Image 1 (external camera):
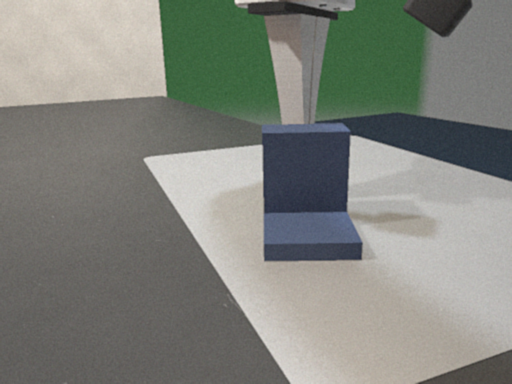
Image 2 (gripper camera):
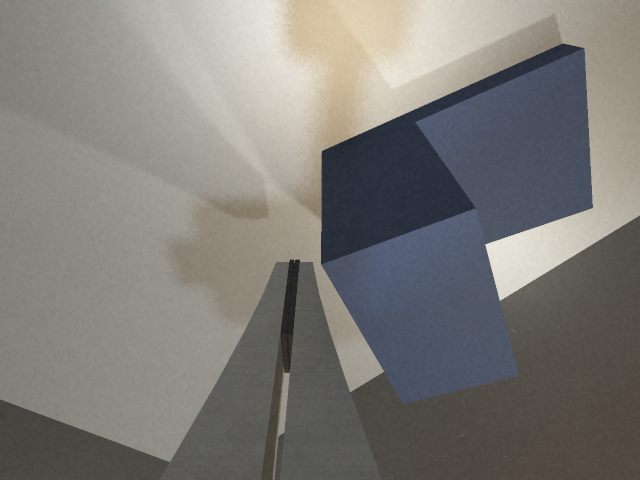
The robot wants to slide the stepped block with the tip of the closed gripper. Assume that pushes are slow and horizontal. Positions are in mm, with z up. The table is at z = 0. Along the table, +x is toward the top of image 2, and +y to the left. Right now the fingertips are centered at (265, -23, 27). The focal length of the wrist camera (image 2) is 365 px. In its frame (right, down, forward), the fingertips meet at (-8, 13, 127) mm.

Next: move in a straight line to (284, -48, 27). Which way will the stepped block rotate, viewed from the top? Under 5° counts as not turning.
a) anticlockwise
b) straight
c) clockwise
c
